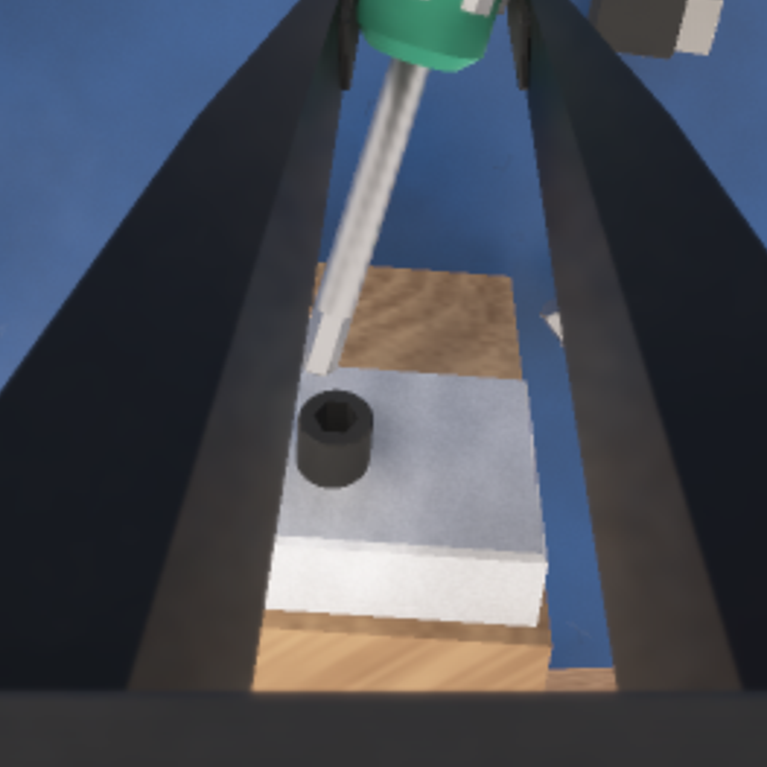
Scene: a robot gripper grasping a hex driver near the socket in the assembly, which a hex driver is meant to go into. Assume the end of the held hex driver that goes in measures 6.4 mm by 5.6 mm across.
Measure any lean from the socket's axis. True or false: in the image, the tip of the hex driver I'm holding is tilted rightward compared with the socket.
False
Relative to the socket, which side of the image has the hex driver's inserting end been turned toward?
Left
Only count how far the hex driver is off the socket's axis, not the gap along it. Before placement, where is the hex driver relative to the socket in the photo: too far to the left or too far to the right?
It's too far to the left.
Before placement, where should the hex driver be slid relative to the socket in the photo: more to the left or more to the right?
It should be slid more to the right.
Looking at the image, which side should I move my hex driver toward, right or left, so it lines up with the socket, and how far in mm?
Right, 4 mm
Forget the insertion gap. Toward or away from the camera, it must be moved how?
Away from the camera
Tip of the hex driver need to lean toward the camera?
No
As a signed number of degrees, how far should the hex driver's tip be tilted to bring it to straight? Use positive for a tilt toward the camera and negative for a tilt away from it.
-15°
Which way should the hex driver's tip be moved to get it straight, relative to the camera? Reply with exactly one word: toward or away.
away
